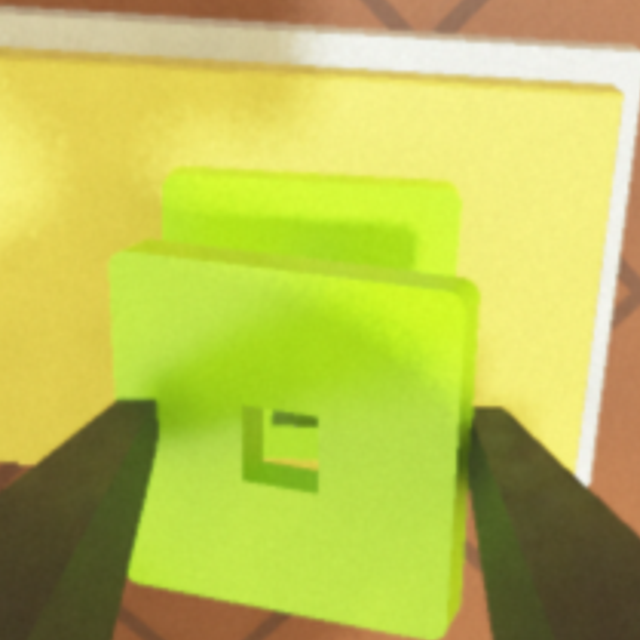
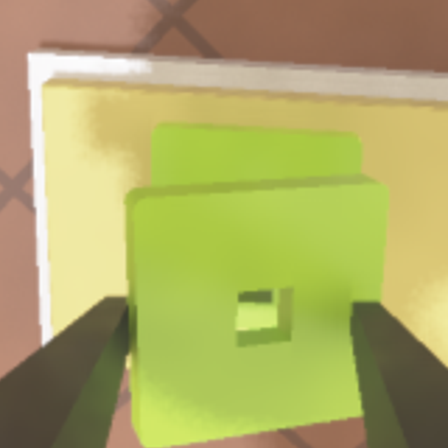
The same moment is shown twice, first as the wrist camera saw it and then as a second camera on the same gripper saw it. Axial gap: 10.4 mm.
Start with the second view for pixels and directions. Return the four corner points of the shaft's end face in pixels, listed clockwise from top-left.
[231, 260], [275, 262], [272, 303], [229, 301]
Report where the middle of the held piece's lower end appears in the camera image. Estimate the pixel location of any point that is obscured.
[251, 303]
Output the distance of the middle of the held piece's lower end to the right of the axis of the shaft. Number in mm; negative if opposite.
0
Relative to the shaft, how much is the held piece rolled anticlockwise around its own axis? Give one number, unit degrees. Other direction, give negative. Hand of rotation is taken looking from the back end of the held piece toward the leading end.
2
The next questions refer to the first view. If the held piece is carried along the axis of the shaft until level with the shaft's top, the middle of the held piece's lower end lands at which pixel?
[303, 398]
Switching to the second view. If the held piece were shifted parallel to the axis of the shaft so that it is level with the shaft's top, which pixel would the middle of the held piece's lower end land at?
[252, 282]
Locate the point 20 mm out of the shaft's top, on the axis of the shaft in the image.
[250, 324]
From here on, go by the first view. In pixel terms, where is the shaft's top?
[303, 398]
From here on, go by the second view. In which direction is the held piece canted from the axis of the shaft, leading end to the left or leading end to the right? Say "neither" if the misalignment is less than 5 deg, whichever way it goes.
Left
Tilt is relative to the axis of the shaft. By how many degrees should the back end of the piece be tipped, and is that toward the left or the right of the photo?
20°, toward the left.
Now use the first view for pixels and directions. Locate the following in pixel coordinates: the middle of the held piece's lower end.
[300, 429]
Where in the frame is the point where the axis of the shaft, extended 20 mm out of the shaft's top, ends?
[298, 462]
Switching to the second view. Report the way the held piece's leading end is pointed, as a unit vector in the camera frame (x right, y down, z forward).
[-0.37, -0.39, 0.84]
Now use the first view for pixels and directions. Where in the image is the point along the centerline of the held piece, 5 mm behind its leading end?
[285, 444]
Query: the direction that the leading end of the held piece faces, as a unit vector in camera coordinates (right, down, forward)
[0.31, -0.37, 0.87]
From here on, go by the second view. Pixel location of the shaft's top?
[252, 282]
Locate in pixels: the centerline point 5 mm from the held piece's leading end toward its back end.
[261, 313]
